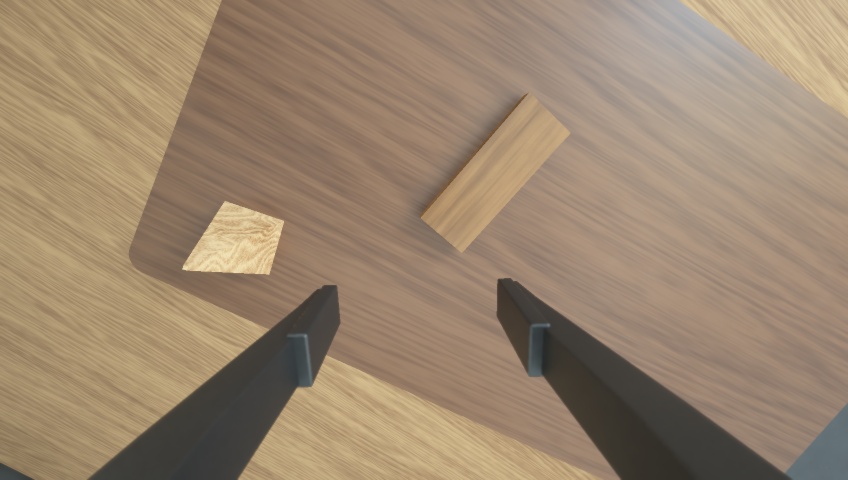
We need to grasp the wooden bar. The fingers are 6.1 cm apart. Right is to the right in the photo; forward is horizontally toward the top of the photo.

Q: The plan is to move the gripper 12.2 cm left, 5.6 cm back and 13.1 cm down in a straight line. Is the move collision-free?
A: Yes.
